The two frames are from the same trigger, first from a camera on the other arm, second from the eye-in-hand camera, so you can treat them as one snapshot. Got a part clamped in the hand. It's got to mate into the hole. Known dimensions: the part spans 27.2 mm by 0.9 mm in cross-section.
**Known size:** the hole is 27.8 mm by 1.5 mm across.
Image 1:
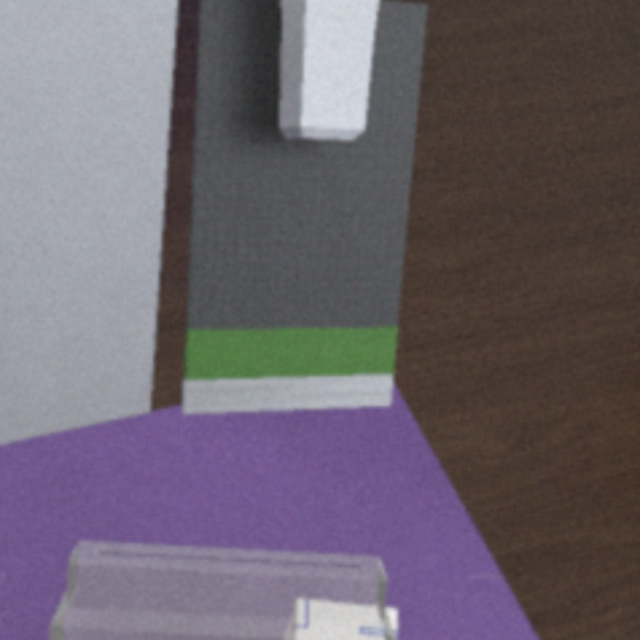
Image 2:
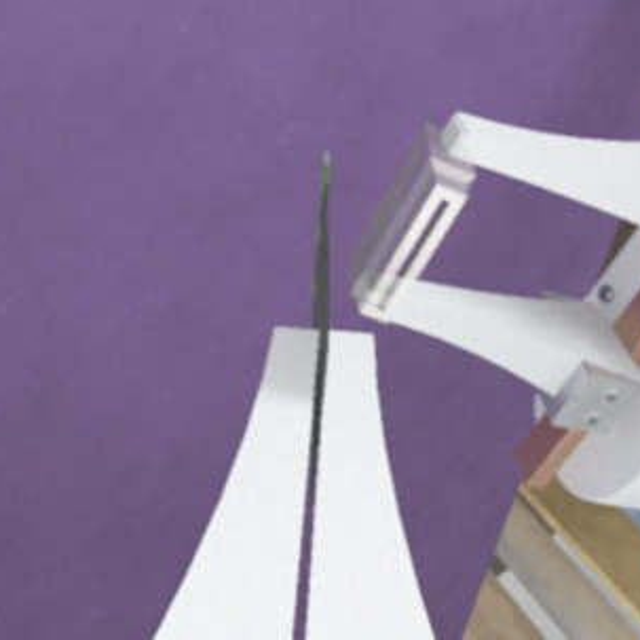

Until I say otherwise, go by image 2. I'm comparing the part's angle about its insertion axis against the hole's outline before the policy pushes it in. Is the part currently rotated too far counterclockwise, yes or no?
Yes.
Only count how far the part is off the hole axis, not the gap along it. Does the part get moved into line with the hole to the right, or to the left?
right
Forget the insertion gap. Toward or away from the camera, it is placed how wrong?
Too much toward the camera
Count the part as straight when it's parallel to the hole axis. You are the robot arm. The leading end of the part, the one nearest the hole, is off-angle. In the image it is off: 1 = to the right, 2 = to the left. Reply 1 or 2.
2
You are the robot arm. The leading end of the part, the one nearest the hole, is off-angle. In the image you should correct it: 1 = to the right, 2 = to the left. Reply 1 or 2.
1
